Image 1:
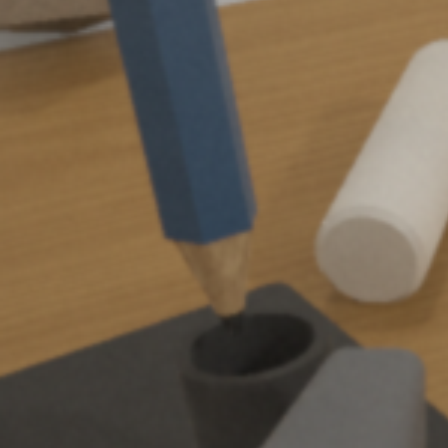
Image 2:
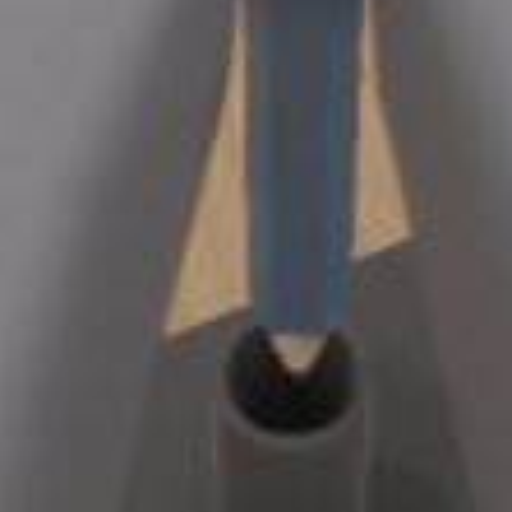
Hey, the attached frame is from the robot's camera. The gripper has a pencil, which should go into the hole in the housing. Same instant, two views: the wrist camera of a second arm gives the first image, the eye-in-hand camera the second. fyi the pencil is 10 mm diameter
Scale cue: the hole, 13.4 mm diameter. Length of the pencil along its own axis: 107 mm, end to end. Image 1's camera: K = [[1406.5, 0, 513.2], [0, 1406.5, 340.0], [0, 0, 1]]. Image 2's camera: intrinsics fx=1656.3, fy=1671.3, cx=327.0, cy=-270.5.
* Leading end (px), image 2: [298, 376]
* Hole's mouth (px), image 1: [252, 343]
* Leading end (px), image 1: [235, 334]
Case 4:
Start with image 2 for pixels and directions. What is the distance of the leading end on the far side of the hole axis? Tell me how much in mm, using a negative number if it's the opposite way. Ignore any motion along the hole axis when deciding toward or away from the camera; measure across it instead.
-1.4
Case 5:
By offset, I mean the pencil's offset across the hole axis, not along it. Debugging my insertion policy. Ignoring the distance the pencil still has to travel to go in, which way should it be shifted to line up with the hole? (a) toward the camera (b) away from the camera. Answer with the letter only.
b
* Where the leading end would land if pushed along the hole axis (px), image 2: [298, 386]
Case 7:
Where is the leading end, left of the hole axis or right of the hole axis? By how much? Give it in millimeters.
Right, 0.6 mm
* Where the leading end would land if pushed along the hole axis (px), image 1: [238, 348]
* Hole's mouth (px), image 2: [291, 374]
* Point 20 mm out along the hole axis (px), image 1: [214, 167]
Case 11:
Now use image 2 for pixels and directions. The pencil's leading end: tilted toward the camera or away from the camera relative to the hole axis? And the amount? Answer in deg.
0 degrees
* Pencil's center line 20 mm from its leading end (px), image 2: [300, 246]
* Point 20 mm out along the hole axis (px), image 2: [292, 245]
